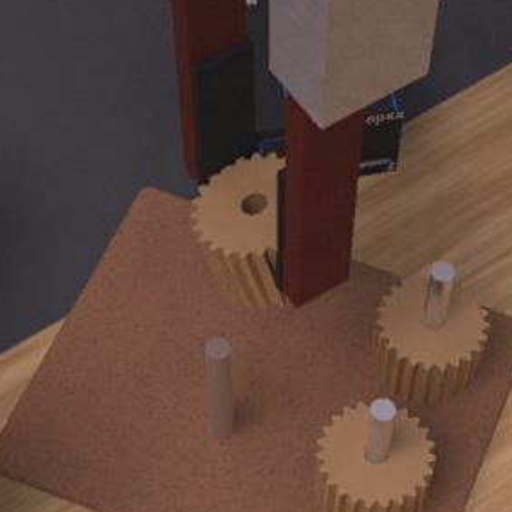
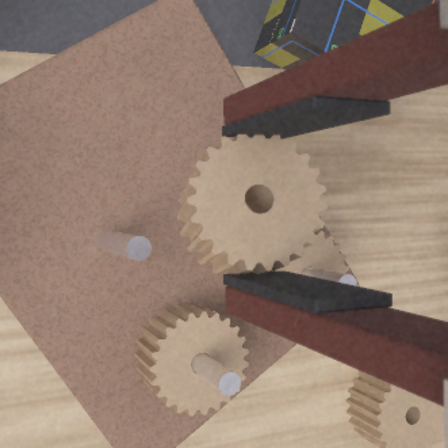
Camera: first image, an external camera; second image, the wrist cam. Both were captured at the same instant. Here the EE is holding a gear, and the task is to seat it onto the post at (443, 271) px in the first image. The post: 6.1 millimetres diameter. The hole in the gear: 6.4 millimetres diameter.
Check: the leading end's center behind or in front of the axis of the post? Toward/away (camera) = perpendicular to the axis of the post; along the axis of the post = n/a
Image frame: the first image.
in front

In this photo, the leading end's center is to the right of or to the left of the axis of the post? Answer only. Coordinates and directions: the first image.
left

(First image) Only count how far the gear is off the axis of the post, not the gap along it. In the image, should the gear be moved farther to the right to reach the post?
Yes

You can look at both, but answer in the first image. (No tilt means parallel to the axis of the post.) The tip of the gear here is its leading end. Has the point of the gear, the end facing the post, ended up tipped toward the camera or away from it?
Toward the camera

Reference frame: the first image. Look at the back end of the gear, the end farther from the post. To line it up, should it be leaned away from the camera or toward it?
Toward it

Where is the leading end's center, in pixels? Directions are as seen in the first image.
(275, 257)

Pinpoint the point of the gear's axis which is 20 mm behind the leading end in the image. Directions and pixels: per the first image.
(254, 204)

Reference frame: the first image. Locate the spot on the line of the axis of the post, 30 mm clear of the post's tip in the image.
(457, 199)

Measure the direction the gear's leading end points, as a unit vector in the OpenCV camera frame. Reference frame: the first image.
[0.18, 0.48, 0.86]

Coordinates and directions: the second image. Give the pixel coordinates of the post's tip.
(347, 284)

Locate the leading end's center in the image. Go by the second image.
(240, 215)

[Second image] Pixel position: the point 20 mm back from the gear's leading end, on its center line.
(259, 199)

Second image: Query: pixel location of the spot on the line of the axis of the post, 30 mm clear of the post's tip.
(413, 299)

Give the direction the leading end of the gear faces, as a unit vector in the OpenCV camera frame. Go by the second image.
[-0.25, 0.19, 0.95]

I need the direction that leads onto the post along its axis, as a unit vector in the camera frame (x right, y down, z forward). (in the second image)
[-0.42, 0.01, 0.91]

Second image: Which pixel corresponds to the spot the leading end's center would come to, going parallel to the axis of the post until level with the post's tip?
(223, 214)

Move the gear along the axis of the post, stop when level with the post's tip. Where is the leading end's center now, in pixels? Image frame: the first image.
(275, 283)

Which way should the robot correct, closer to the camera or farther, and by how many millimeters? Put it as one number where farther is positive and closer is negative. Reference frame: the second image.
+40 mm

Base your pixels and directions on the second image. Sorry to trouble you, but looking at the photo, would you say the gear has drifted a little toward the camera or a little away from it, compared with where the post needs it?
toward
